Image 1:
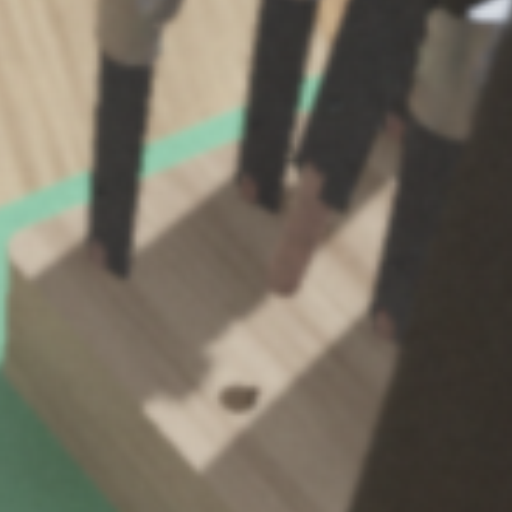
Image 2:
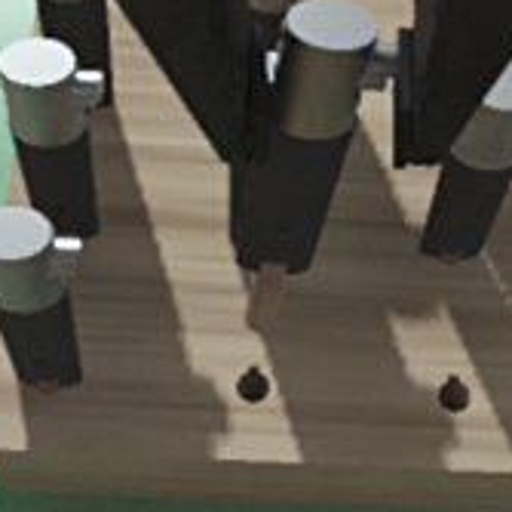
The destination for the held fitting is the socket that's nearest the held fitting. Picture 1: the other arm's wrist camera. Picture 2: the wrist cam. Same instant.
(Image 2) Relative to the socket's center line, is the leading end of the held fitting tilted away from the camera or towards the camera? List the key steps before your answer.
If it were straight, the held fitting would be seen about 22° from end-on
It's seen about 28° from end-on
Its rear end leans 28 - 22 = 6° away from the camera, so its leading end points towards the camera
=> towards
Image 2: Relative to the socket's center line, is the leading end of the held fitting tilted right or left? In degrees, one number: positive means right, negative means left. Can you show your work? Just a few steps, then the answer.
Leading end at (258, 319)
50 mm back along its center line: (313, 100)
If it were straight, that would be at (275, 138)
The difference has a component of 35.2 px right
At about 9.36 px/mm, that's 35.2 / 9.36 = 3.8 mm
Its rear end leans asin(3.8 / 50) = 4° that way, so its leading end points left
=> -4
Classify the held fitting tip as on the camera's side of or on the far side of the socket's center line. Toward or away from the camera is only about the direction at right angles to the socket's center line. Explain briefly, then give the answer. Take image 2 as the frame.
Image 2: leading end at (258, 319), socket at (253, 386)
Image 1: leading end at (282, 285), socket at (237, 398)
Let g be the gap along the axis, d the offset away from image 2's camera, and s the offset to the right in image 2
s ≈ -0.1 mm
In image 2 it looks 8.9 mm out along the axis: 0.33 g + 0.94 d = 8.9
In image 1 it looks 13.4 mm out along the axis: 0.7 g + 0.45 d - 0.55 s = 13.4
Solving: g = 16.8 mm, d = 3.6 mm
=> far side
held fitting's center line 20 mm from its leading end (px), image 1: (332, 149)
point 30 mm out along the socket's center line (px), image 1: (271, 206)
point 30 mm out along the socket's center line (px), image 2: (260, 306)
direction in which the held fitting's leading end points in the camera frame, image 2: [-0.14, 0.61, 0.78]
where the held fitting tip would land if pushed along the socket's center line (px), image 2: (254, 362)
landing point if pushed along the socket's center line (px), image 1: (262, 388)
